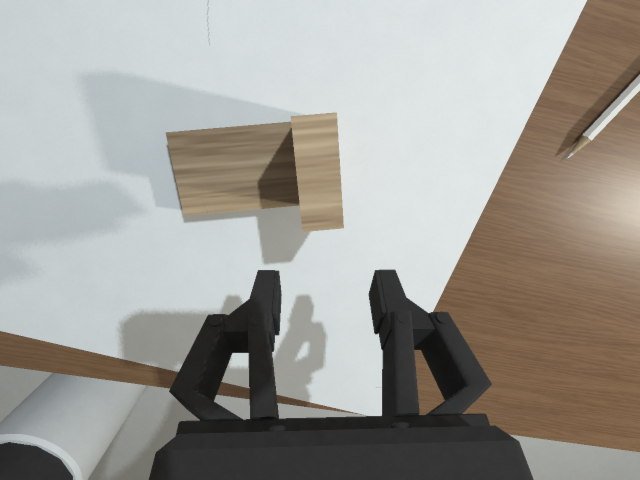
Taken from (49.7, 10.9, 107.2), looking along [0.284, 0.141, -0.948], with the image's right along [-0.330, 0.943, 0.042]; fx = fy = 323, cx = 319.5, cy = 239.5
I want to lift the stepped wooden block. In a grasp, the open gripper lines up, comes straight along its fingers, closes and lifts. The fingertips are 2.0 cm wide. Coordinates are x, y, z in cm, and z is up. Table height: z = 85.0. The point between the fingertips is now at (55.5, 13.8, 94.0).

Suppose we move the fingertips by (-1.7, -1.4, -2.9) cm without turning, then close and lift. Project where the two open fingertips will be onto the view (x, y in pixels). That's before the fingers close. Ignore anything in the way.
(269, 220) and (348, 220)

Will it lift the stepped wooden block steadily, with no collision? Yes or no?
Yes

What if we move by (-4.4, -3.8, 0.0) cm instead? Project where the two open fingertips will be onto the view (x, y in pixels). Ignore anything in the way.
(221, 160) and (324, 161)

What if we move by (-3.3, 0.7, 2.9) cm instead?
(322, 242) and (441, 241)

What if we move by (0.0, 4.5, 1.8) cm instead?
(382, 332) and (478, 331)

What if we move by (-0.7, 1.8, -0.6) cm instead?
(323, 275) and (409, 275)

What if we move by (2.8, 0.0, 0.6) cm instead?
(261, 341) and (351, 339)

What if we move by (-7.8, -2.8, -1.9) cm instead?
(275, 85) and (371, 87)

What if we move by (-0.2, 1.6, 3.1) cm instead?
(318, 326) and (429, 324)

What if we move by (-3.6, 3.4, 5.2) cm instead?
(420, 288) and (563, 287)
